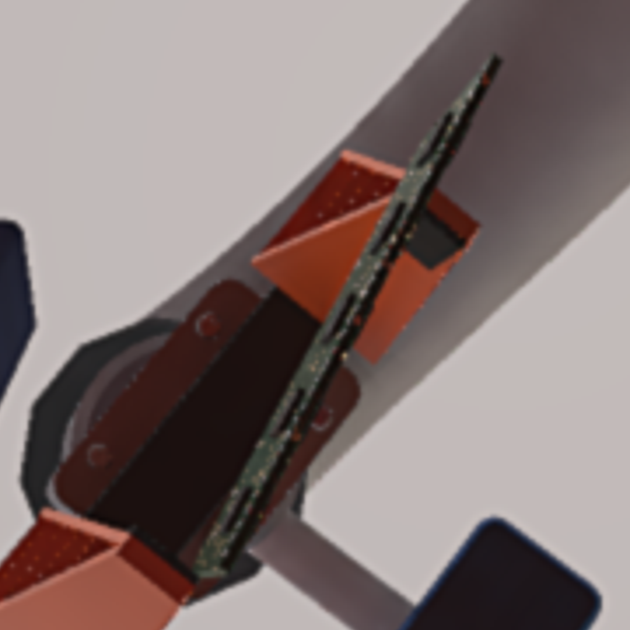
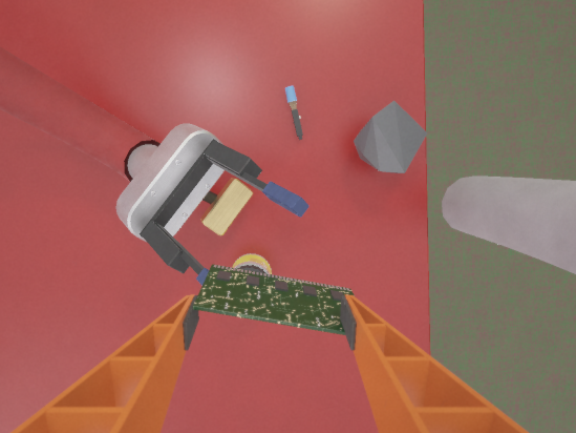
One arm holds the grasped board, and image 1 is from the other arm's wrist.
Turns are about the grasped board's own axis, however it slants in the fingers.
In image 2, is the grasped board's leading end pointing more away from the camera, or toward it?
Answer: away

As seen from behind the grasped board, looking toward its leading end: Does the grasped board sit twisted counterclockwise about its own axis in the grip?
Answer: no

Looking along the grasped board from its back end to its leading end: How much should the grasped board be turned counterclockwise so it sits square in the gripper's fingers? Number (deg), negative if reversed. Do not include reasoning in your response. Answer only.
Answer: 11

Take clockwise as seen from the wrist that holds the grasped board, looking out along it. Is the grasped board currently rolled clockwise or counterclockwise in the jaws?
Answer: clockwise

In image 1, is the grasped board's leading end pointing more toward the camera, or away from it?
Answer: toward
